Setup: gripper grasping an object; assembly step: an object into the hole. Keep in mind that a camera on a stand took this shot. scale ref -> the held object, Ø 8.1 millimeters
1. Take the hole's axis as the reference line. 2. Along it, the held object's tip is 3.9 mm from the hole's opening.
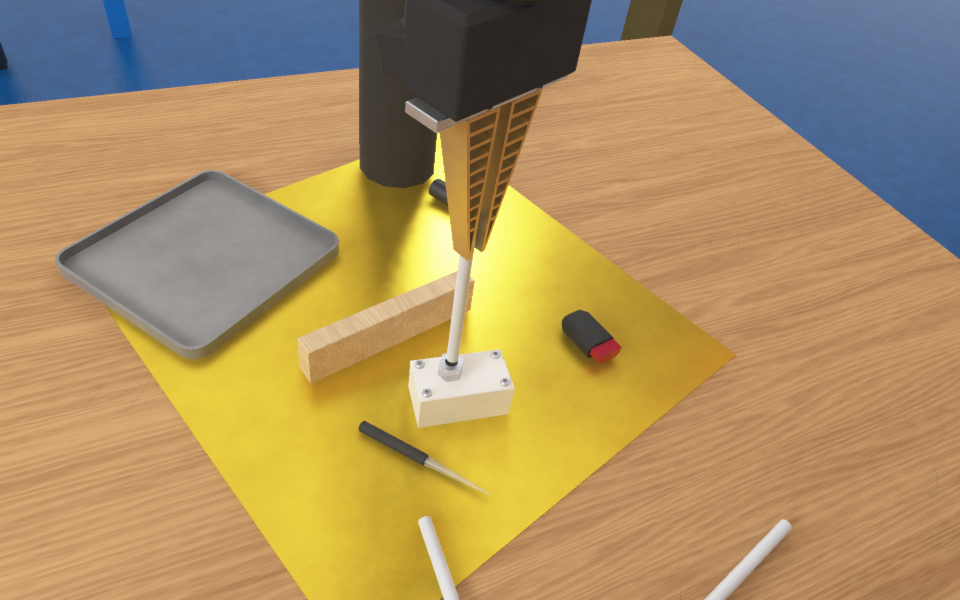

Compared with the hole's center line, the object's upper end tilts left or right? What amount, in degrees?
0°

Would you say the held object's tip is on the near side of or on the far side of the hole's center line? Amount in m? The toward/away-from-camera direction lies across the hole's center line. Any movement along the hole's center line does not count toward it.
near side, 0.0001 m
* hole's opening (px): (451, 361)
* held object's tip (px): (452, 358)
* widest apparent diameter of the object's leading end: 12 px
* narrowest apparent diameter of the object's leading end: 9 px
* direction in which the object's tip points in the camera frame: [-0.11, 0.70, 0.70]
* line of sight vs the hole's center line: 40°
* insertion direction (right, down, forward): [-0.12, 0.70, 0.71]
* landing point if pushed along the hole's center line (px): (452, 361)
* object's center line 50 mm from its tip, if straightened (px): (459, 306)
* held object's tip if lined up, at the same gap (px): (452, 357)
